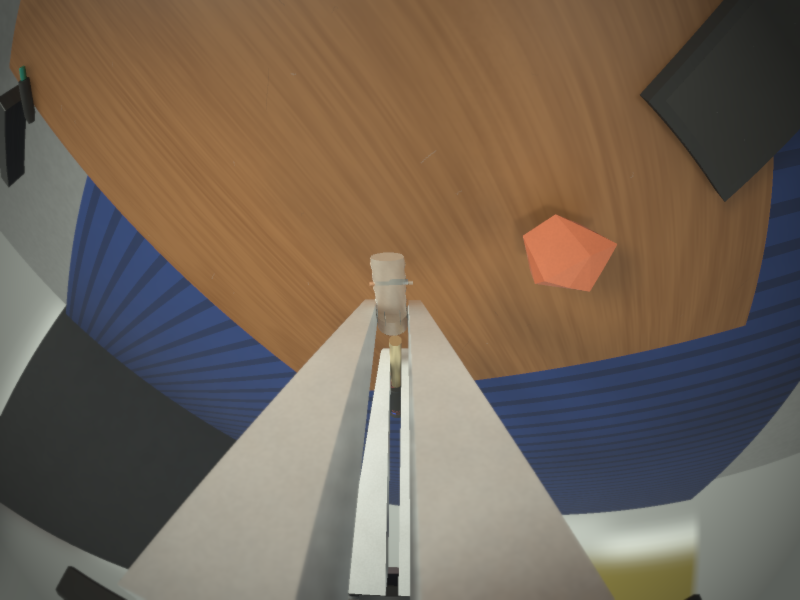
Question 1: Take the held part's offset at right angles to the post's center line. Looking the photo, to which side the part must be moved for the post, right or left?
Right
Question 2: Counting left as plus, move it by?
-0.7 mm
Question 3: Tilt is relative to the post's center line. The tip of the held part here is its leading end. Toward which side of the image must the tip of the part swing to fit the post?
Left
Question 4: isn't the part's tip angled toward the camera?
yes
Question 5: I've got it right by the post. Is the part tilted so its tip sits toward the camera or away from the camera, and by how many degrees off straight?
Tip toward the camera, 3.1°
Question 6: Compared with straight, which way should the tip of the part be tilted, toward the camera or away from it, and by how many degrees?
Away from the camera, 3.1°
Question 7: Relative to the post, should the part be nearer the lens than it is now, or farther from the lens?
Farther
